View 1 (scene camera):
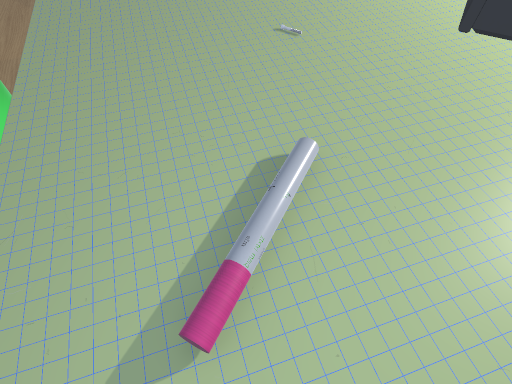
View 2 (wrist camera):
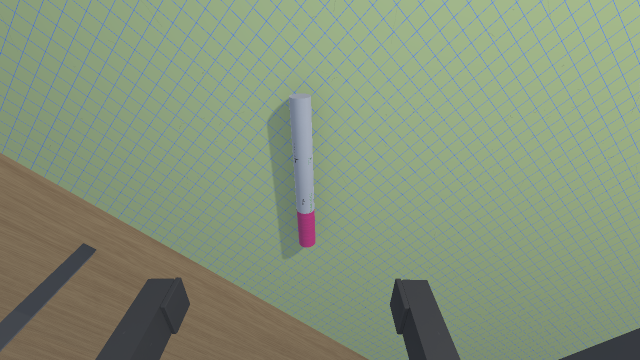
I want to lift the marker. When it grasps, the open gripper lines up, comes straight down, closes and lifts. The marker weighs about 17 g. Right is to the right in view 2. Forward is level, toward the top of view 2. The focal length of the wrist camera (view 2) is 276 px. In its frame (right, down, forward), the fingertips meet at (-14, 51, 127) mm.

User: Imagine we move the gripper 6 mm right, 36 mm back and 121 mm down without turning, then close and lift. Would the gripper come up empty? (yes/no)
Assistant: no

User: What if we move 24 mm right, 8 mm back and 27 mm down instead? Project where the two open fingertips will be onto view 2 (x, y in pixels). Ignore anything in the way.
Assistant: (252, 259) and (421, 260)

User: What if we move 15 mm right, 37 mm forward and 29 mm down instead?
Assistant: (222, 189) and (418, 190)

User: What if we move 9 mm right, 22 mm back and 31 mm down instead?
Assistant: (232, 270) and (391, 271)

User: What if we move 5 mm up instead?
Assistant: (181, 300) and (394, 300)

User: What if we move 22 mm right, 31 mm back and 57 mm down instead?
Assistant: (262, 249) and (398, 250)

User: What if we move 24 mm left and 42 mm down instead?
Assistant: (175, 230) and (335, 231)

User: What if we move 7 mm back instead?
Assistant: (189, 299) and (390, 300)
